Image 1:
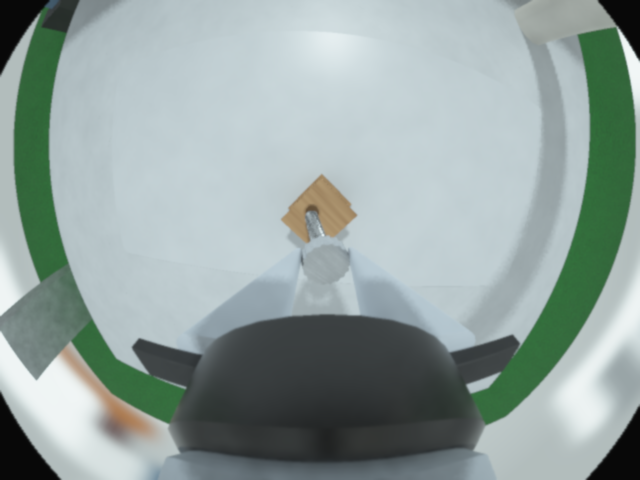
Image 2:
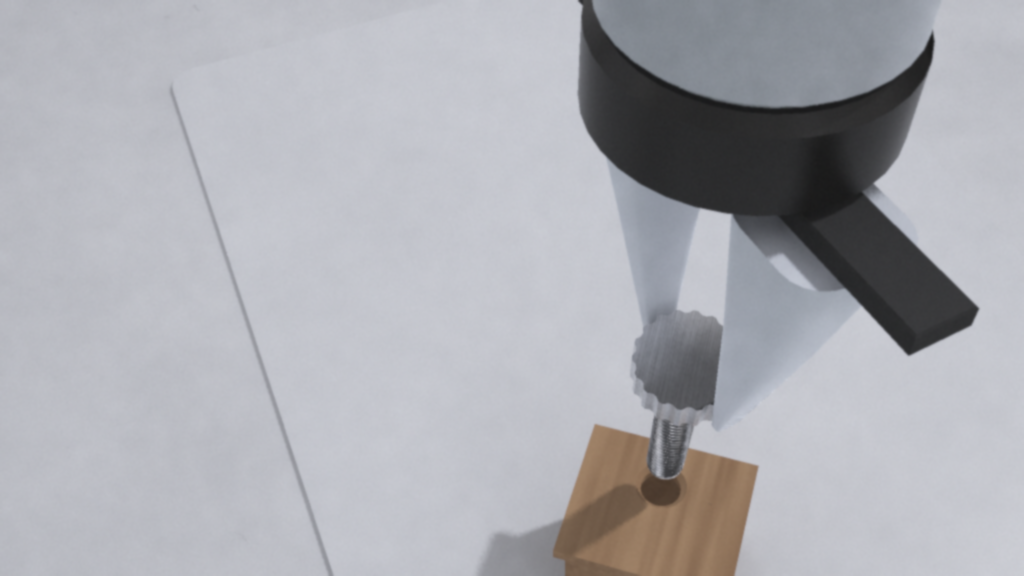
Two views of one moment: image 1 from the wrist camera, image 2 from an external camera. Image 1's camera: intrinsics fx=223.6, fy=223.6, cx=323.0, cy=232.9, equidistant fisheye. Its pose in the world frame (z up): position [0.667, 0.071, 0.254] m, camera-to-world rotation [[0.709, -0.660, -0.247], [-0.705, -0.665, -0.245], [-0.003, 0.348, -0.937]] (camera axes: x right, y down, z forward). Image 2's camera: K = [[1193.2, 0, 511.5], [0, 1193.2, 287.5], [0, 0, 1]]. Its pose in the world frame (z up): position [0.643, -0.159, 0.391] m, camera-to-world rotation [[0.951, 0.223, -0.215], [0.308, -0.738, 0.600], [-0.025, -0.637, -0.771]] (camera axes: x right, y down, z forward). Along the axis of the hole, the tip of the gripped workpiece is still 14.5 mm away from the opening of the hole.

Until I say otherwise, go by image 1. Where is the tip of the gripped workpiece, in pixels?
(311, 216)
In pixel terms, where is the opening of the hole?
(312, 212)
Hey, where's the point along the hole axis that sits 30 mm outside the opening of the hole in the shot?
(310, 222)
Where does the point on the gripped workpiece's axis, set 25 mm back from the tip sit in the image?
(315, 228)
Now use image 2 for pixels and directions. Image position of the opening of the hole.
(661, 485)
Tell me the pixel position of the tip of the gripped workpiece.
(664, 462)
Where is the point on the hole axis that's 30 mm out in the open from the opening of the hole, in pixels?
(668, 435)
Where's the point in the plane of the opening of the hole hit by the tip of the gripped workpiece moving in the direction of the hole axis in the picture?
(661, 485)
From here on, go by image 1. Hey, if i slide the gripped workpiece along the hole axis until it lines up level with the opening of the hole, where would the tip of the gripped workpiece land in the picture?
(312, 212)
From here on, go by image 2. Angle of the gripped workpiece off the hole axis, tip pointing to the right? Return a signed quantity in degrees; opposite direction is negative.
-2
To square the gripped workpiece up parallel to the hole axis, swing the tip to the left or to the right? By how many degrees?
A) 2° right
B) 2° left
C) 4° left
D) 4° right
A
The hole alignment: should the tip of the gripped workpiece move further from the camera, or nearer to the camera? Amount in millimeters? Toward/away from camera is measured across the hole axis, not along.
0.2 mm further
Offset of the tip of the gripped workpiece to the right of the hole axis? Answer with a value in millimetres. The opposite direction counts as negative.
+0.2
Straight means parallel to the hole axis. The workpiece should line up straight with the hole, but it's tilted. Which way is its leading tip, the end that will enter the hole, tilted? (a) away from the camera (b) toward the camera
a
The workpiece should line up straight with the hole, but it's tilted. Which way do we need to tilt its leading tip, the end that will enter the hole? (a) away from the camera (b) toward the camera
b
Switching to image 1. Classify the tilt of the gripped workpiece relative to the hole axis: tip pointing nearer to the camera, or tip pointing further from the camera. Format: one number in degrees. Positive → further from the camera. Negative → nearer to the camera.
-4
